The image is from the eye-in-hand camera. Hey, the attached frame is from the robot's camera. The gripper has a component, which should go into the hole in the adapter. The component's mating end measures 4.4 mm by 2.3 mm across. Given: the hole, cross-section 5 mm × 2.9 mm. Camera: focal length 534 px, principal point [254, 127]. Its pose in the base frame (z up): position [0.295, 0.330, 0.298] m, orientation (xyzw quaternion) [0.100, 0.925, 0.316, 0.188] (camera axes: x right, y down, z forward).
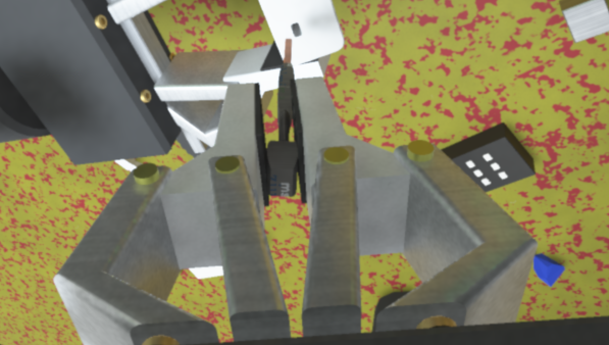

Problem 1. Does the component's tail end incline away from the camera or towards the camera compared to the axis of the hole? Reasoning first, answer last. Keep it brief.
Tip at [288, 44]
50 mm back along its center line: [283, 146]
If it were straight, that would be at [302, 139]
The difference has a component of 5.4 px away from the camera
At about 3.42 px/mm, that's 5.4 / 3.42 = 1.6 mm
Its tail end leans asin(1.6 / 50) = 2° that way, so its tip points towards the camera
Answer: Away

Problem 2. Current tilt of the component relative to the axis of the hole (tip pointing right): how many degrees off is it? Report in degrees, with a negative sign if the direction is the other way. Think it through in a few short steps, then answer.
Tip at [288, 44]
50 mm back along its center line: [283, 146]
If it were straight, that would be at [302, 139]
The difference has a component of 20.4 px left
At about 4.27 px/mm, that's 20.4 / 4.27 = 4.8 mm
Its tail end leans asin(4.8 / 50) = 6° that way, so its tip points right
Answer: 6

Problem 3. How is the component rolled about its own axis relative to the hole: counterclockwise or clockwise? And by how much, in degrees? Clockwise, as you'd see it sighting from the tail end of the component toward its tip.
Clockwise, 21°

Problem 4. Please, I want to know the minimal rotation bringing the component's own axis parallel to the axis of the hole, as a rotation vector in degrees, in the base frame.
[1, -6, 0]

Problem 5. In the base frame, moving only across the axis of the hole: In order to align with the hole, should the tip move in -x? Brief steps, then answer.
Move right ≈ 3.2 mm, along [-0.94, 0.12, -0.31]
Move away from the camera ≈ 1.4 mm, along [0.11, 0.99, 0.04]
x: 3.2 × -0.94 + 1.4 × 0.11 = -2.9 mm
Answer: Yes

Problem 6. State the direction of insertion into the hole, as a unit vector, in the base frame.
[0.31, 0.00, -0.95]

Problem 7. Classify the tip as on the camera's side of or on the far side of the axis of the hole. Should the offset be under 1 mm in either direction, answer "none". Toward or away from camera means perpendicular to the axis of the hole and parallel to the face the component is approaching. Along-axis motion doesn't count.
Camera's side

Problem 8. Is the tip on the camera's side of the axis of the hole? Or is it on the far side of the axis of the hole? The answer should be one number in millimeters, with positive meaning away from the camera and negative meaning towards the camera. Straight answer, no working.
-1.4
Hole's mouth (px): [296, 30]
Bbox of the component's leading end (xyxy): [284, 37, 292, 50]
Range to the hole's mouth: 18.0 cm
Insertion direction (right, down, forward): [-0.01, -0.57, 0.82]
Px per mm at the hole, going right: 3.1
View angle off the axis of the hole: 25°
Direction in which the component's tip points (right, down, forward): [0.08, -0.61, 0.79]
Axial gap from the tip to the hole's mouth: 12.1 mm
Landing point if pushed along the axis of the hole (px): [286, 27]
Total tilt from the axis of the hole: 6°
